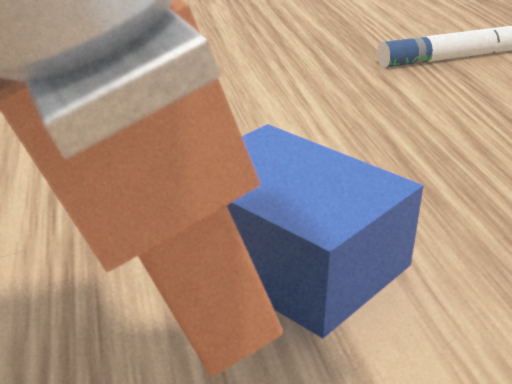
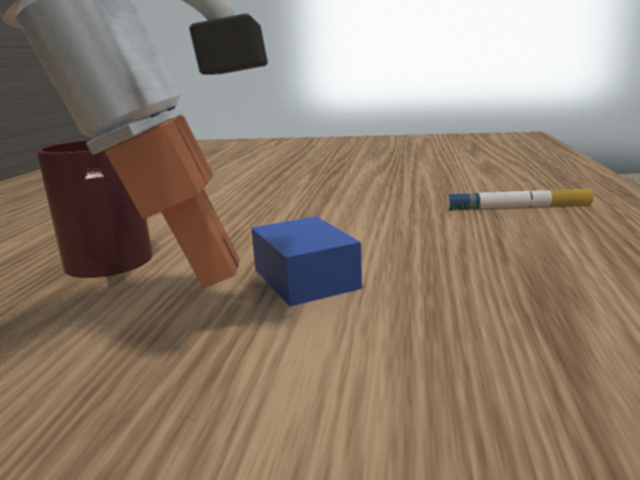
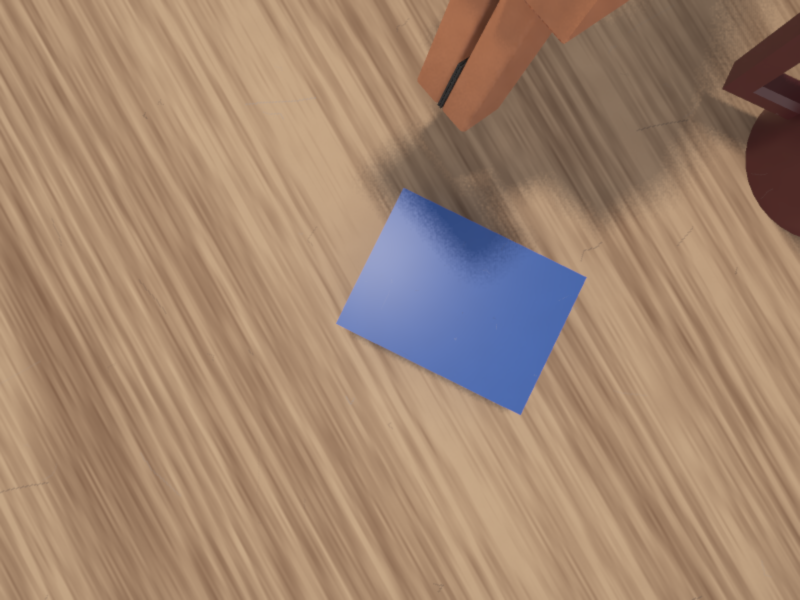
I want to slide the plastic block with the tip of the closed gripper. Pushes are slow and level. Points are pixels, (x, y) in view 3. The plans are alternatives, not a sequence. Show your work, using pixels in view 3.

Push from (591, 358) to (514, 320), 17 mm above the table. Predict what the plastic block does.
Center of mass: (455, 301)
Looking along the push, its line passes 4 mm right of the center of mass.
That leaves almost no lever to turn it.
Answer: It slides along with almost no turn.

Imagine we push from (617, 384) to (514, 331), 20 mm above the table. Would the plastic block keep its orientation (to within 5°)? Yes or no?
Center of mass: (455, 301)
The line of the push goes through the center of mass.
That leaves almost no lever to turn it.
Answer: Yes
